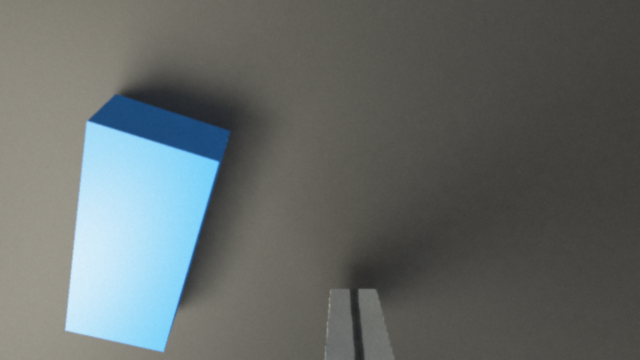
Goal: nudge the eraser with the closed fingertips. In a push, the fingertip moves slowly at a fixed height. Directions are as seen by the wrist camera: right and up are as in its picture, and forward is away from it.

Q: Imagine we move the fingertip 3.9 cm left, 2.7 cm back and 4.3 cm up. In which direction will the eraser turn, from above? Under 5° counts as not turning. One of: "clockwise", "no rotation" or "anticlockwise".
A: anticlockwise
